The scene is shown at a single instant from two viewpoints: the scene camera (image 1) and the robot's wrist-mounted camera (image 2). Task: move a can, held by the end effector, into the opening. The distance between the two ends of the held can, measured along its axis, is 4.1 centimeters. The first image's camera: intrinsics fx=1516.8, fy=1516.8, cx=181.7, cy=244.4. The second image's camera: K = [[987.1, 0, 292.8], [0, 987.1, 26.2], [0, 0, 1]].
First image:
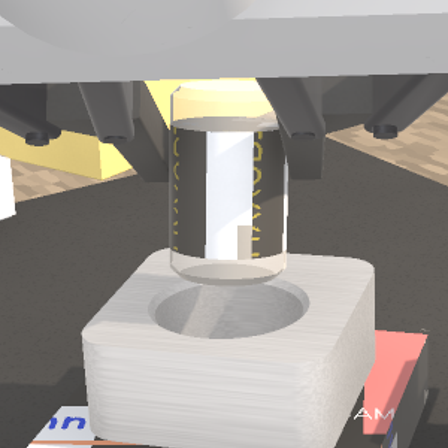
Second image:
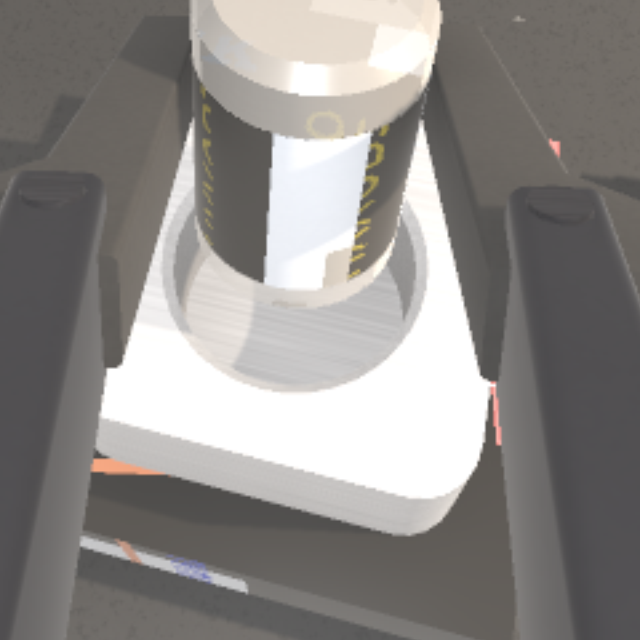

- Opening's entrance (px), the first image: (228,304)
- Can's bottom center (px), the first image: (227,274)
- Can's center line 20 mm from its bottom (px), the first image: (228,182)
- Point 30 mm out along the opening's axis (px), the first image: (221,173)
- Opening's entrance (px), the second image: (294,257)
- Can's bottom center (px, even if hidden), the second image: (295,228)
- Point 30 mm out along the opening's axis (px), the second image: (296,141)
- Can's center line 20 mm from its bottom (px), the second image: (304,125)
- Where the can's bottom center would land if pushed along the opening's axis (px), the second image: (294,250)
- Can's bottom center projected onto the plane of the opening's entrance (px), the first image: (228,302)
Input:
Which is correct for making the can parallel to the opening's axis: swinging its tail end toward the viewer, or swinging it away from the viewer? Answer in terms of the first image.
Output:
Toward
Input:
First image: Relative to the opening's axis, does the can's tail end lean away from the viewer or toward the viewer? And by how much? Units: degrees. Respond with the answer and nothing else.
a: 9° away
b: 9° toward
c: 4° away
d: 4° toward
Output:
a
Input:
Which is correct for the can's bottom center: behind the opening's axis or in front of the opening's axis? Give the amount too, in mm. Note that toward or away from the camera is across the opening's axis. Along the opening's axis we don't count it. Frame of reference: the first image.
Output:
Behind, 1 mm
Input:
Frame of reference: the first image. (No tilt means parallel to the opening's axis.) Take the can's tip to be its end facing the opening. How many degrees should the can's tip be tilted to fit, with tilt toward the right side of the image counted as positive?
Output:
4°
